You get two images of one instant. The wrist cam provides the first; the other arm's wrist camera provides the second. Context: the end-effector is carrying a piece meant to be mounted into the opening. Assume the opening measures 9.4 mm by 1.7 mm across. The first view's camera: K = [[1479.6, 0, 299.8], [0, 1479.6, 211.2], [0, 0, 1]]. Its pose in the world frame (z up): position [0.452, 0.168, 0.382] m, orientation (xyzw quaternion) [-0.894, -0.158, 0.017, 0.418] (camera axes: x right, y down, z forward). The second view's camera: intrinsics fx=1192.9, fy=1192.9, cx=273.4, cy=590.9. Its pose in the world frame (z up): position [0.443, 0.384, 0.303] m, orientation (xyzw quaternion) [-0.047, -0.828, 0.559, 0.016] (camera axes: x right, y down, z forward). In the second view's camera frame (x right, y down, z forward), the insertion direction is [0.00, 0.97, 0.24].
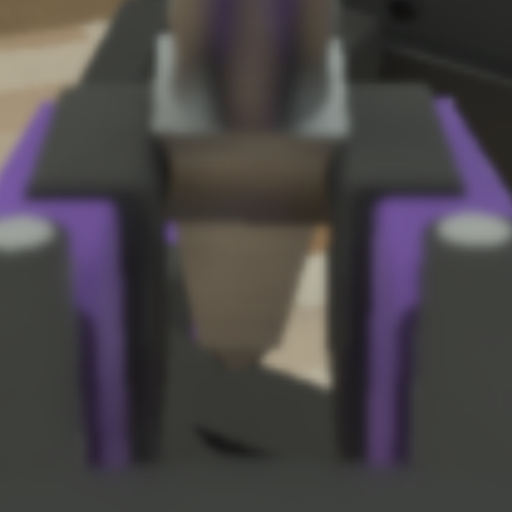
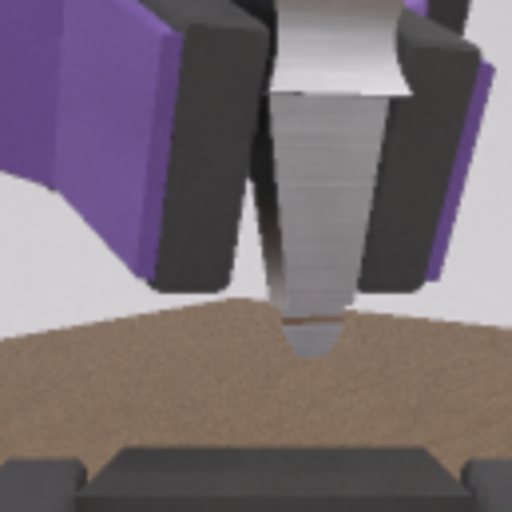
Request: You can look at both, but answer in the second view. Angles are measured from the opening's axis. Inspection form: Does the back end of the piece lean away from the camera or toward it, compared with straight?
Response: The back end leans 5° toward the camera.
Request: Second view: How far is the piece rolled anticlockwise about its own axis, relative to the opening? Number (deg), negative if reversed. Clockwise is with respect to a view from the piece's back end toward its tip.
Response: 25
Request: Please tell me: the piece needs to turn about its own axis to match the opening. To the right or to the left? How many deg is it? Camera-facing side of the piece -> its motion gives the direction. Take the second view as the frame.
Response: Left, 25°
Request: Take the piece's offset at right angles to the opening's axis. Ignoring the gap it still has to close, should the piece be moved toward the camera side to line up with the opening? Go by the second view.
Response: No
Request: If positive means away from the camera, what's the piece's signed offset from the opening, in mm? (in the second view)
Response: -2.2 mm
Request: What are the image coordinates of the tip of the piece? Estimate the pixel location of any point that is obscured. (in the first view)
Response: (238, 366)
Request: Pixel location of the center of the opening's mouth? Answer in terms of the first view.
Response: (231, 448)
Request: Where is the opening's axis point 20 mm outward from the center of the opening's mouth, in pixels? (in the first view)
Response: (229, 323)
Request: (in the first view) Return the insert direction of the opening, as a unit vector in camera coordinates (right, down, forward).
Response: [-0.02, 0.67, 0.74]
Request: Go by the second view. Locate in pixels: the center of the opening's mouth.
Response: (308, 457)
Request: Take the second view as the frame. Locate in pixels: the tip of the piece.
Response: (311, 356)
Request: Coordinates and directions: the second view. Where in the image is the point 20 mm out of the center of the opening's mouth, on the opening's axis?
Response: (309, 263)
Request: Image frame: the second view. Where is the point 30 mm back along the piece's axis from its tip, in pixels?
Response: (313, 36)
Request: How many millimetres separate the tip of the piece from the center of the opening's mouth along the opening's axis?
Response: 10.8 mm
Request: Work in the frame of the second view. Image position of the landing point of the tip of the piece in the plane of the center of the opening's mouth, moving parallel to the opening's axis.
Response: (310, 460)
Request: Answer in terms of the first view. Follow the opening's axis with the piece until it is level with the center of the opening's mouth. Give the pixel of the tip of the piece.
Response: (239, 430)
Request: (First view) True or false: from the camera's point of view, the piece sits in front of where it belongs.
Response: False
